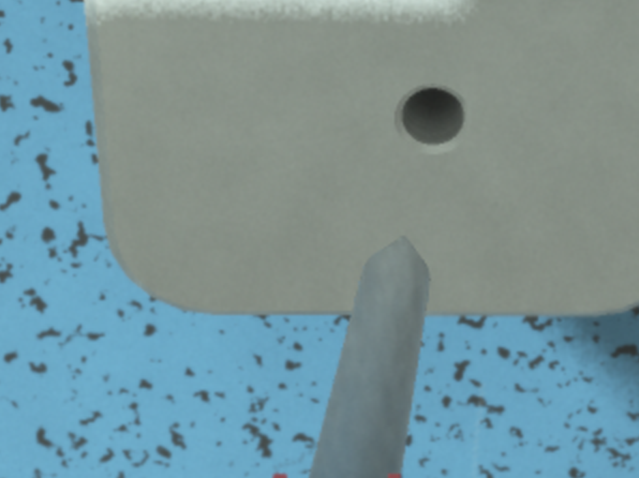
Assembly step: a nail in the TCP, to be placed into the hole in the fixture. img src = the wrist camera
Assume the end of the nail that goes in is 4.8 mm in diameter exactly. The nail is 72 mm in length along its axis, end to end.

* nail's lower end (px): (403, 240)
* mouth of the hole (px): (432, 119)
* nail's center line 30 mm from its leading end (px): (363, 438)
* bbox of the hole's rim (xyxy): [401, 90, 463, 147]
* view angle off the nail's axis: 22°
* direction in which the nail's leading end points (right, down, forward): [-0.09, -0.32, 0.94]
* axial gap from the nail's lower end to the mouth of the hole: 29.8 mm
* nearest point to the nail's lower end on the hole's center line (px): (422, 272)
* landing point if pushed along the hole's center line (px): (418, 92)
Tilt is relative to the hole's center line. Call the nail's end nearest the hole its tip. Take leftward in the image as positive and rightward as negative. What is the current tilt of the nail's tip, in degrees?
-2°
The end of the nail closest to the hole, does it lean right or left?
It leans right.
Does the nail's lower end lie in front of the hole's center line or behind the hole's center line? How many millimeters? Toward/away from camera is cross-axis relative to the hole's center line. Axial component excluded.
in front, 2.6 mm
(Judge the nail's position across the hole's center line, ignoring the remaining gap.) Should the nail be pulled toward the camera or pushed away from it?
pushed
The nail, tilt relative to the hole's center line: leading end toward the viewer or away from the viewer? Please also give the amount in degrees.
away, 5°
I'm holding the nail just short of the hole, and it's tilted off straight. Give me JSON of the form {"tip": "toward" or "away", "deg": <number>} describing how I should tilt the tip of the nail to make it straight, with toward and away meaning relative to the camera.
{"tip": "toward", "deg": 5}
